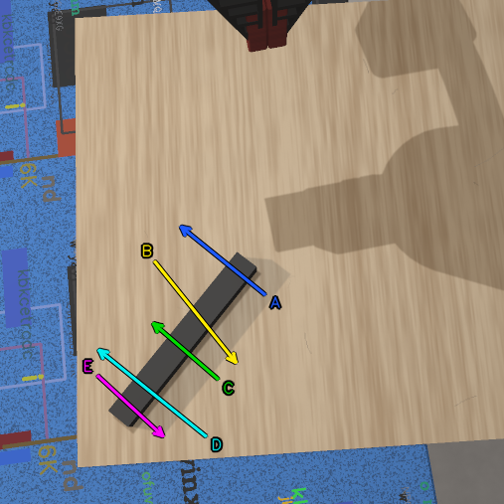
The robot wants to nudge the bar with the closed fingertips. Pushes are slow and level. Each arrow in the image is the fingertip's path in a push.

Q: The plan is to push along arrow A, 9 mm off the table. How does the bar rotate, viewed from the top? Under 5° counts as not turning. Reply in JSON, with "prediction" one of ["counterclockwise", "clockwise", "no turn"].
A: {"prediction": "counterclockwise"}
